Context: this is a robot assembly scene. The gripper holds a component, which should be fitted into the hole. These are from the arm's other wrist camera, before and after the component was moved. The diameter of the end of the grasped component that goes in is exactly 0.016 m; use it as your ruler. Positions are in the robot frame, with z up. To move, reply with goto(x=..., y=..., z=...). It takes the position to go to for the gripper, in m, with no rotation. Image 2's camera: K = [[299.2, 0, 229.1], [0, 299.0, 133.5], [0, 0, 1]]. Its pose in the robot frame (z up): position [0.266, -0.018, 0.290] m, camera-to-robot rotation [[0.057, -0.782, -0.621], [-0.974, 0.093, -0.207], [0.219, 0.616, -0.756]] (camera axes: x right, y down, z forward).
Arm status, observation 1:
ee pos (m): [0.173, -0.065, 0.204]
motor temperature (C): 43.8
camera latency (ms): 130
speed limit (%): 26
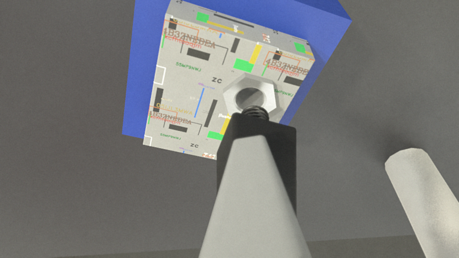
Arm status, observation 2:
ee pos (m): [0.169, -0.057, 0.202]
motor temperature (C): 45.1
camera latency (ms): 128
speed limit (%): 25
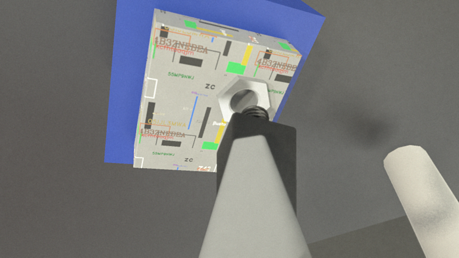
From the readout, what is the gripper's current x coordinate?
0.169
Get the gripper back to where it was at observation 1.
goto(x=0.173, y=-0.065, z=0.204)
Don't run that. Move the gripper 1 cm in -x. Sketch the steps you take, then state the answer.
Now at [0.169, -0.057, 0.202]
Move by [-0.010, 0.000, 0.000]
x: 0.169 - 0.010 = 0.159
y: -0.057 + 0.000 = -0.057
z: 0.202 + 0.000 = 0.202
Answer: goto(x=0.159, y=-0.057, z=0.202)
